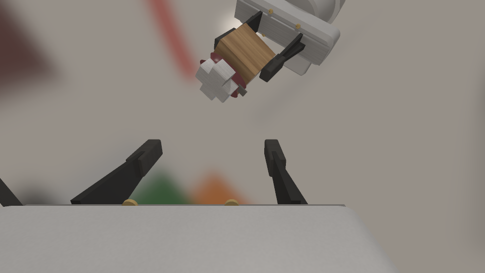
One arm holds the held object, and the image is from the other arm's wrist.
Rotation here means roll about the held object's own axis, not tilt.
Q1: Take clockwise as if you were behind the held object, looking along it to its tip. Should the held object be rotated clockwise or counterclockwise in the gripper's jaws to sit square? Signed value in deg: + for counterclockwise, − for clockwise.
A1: -19.6
